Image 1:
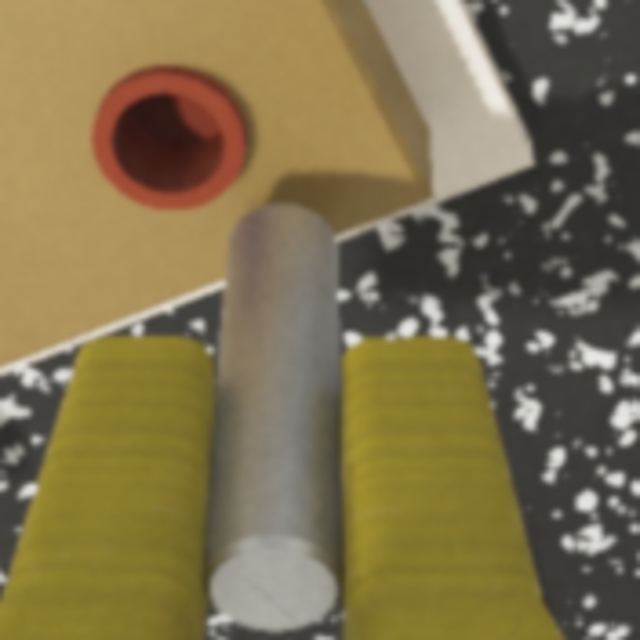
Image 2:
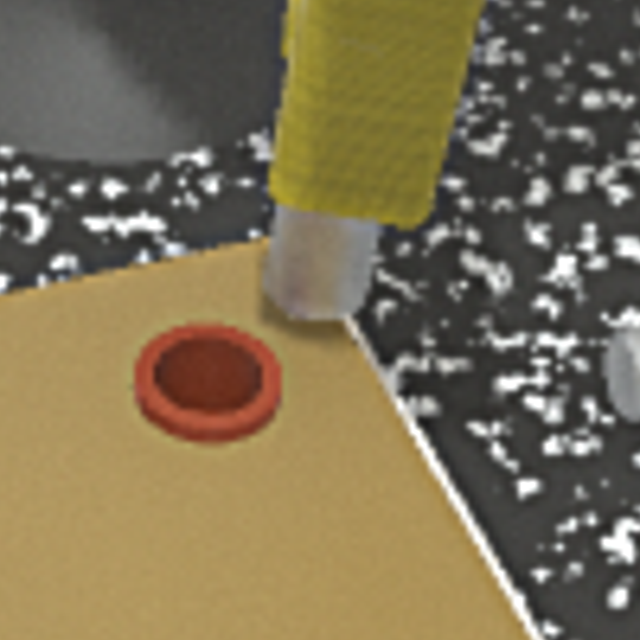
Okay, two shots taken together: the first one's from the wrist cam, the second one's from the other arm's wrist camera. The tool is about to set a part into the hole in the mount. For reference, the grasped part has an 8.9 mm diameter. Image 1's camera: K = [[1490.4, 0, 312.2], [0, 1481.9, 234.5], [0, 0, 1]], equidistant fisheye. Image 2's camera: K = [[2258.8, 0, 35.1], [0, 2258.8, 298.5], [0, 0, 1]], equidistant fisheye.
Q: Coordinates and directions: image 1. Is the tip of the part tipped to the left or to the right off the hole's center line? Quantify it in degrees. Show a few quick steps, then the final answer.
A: Tip at (282, 245)
30 mm back along its center line: (275, 507)
If it were straight, that would be at (255, 485)
The difference has a component of 25.0 px to the right
At about 15.26 px/mm, that's 25.0 / 15.26 = 1.6 mm
Its back end leans asin(1.6 / 30) = 3° that way, so its tip points to the left
Answer: Left, 3°
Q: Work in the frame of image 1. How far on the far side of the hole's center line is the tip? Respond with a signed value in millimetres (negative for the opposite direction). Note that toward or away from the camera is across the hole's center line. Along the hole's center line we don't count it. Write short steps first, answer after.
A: Image 1: tip at (282, 245), hole at (167, 144)
Image 2: tip at (313, 290), hole at (208, 374)
Let g be the gap along the axis, d the offset away from image 1's camera, and s the offset to the right in image 1
s ≈ 10.7 mm
In image 1 it looks 5.5 mm out along the axis: 0.48 g + 0.87 d - 0.08 s = 5.5
In image 2 it looks 8.0 mm out along the axis: 0.71 g - 0.15 d + 0.69 s = 8.0
Solving: g = 2.2 mm, d = 6.1 mm
Answer: 6.1
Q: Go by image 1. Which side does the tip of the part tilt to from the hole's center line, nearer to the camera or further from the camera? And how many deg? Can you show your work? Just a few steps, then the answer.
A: If it were straight, the part would be seen about 32° from end-on
It's seen about 35° from end-on
Its back end leans 35 - 32 = 3° further from the camera, so its tip points nearer to the camera
Answer: Nearer, 3°
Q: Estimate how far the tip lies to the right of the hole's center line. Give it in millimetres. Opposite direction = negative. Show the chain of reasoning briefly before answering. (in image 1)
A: Tip at (282, 245), hole at (167, 144)
Gap along the axis ≈ 2.1 mm
Pushed straight in, it lands at (284, 231)
Its miss has a component of 130.9 px to the right
Scale that way ≈ 12.25 px/mm
Offset = 130.9 / 12.25 = 10.7 mm
Answer: 10.7
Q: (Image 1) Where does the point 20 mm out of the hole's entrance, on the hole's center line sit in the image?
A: (131, 278)
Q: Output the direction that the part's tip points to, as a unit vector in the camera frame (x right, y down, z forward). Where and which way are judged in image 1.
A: [0.00, -0.57, 0.82]
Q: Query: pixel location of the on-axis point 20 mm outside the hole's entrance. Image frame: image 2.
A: (224, 192)
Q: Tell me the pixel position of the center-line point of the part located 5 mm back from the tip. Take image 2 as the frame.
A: (322, 246)
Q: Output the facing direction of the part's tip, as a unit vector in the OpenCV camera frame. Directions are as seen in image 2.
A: [-0.08, 0.75, 0.66]
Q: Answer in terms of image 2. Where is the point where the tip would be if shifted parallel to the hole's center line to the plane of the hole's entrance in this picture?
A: (310, 308)
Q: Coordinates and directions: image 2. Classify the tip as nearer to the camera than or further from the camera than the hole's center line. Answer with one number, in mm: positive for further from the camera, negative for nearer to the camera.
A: 9.4
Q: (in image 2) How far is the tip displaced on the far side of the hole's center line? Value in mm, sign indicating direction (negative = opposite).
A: 9.4
